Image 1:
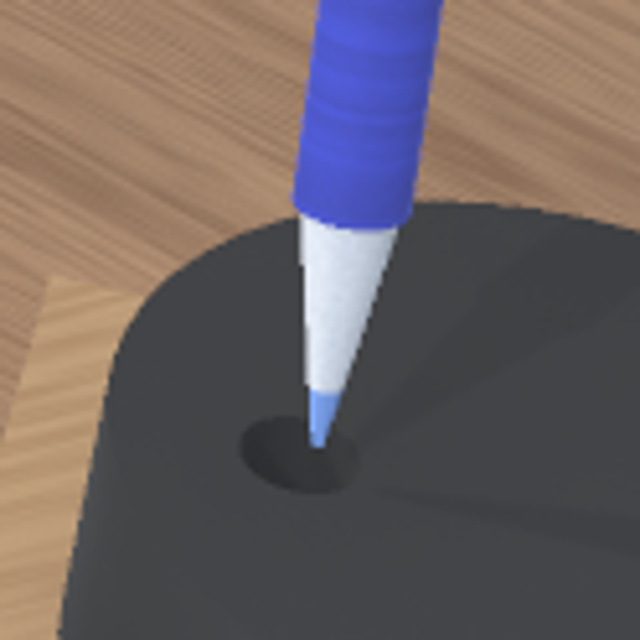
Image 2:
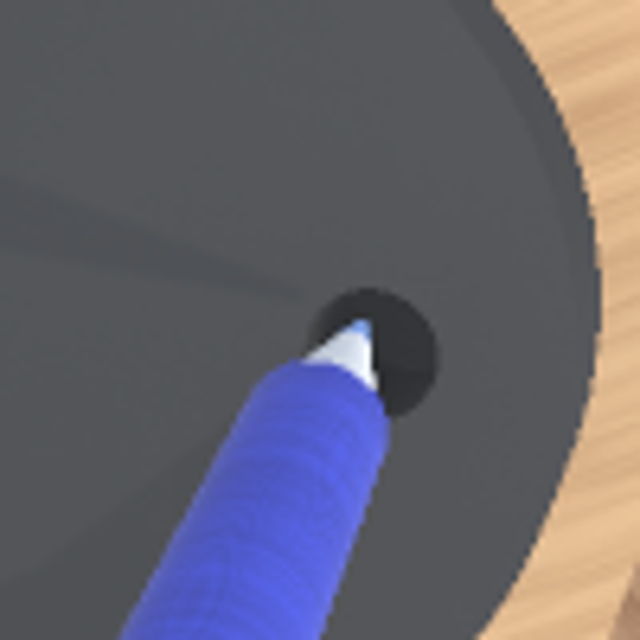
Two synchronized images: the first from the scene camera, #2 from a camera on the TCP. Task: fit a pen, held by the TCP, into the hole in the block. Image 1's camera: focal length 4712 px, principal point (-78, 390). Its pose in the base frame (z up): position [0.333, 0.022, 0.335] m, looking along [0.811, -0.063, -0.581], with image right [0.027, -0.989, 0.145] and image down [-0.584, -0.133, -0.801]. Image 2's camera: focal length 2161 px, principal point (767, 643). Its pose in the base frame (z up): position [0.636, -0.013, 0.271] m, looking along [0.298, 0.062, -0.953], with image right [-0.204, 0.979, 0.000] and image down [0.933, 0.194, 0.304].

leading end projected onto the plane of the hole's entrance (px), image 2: (368, 319)
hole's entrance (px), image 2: (371, 355)
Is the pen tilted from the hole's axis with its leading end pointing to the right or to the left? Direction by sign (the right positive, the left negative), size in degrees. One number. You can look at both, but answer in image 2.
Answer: -1.7
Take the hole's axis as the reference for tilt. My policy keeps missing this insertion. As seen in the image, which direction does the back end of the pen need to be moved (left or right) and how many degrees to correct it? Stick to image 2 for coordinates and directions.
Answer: Left, 1.7 degrees
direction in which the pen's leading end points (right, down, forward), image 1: [-0.09, 0.88, 0.46]
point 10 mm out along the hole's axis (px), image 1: (322, 364)
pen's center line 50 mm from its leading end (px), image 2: (248, 581)
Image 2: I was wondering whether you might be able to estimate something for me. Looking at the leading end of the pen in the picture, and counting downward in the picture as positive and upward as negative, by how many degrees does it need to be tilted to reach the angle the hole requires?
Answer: +8.8°
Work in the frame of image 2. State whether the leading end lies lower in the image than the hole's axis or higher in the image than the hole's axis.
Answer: higher
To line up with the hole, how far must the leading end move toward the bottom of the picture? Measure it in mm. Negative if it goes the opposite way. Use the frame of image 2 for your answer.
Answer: 3.1
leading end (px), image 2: (360, 326)
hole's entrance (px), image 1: (300, 455)
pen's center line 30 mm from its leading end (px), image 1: (361, 135)
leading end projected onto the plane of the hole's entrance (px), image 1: (309, 476)
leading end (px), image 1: (317, 444)
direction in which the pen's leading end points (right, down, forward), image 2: [-0.03, -0.45, 0.89]
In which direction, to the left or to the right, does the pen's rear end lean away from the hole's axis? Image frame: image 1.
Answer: left
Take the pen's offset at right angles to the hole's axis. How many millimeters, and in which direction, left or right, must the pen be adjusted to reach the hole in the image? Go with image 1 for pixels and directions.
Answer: 1.2 mm, left
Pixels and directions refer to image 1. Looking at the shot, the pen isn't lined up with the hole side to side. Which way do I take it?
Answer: Left
